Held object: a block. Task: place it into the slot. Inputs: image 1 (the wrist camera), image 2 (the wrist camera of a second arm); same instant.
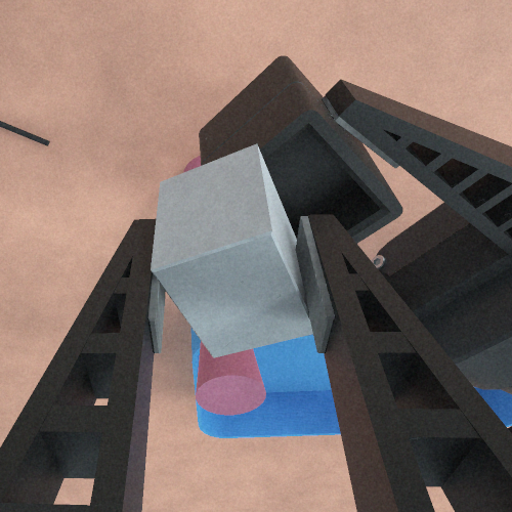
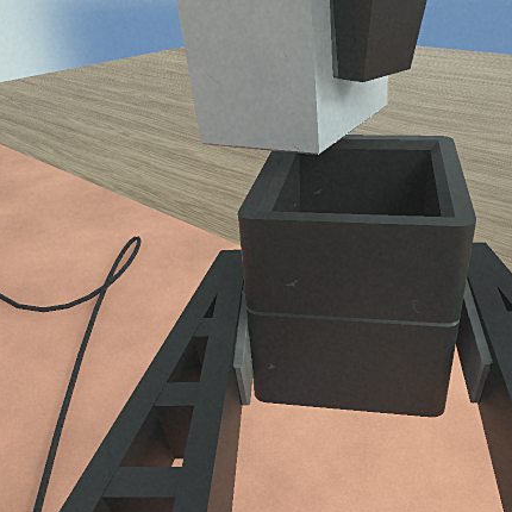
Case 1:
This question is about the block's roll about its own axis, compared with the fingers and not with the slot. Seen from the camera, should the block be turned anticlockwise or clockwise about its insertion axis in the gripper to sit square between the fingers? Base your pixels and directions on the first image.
Clockwise

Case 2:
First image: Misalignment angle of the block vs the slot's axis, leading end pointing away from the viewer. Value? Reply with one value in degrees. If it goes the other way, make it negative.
-1

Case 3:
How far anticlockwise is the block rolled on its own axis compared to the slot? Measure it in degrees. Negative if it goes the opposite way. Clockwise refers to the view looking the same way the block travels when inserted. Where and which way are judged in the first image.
-20

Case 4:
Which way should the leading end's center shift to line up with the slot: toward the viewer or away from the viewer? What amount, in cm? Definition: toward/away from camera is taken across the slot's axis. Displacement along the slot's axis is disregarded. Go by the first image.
Away, 0.5 cm

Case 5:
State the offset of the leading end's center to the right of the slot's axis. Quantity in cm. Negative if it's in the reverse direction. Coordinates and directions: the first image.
-1.3
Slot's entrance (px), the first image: [303, 205]
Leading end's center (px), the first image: [231, 211]
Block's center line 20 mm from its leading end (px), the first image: [237, 292]
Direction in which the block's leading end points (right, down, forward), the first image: [0.05, -0.68, 0.73]
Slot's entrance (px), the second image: [359, 170]
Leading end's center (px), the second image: [299, 124]
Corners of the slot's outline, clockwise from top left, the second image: [298, 140], [430, 142], [443, 212], [268, 207]
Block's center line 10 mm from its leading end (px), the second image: [293, 47]
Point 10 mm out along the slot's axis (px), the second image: [362, 86]
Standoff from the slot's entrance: 0.3 cm
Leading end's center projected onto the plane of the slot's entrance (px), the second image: [299, 143]
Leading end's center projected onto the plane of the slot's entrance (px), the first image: [230, 202]

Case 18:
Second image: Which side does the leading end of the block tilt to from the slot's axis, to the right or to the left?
Right

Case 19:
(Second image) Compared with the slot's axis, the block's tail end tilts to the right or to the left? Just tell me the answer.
Left
